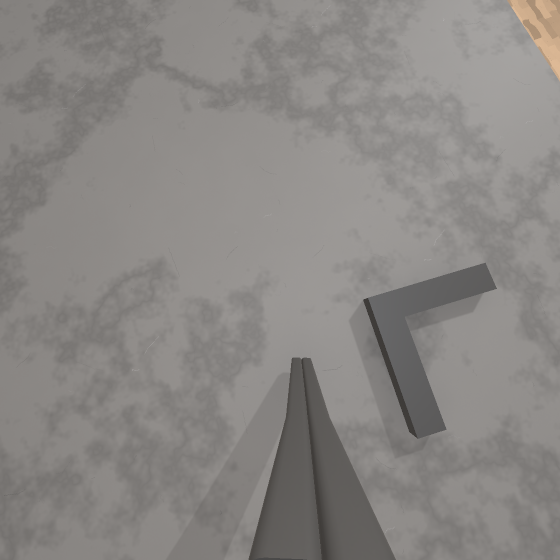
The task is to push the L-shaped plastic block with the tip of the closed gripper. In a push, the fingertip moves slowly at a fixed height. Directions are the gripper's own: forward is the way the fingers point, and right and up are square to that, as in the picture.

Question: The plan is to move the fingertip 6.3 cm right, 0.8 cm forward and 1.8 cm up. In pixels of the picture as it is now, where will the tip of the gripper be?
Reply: (411, 331)

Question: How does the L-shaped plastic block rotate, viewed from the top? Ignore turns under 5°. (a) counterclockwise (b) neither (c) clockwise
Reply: b

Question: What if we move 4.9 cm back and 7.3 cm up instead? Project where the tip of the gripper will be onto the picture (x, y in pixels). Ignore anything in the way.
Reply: (315, 250)

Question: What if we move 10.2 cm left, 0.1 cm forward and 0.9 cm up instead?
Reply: (122, 344)
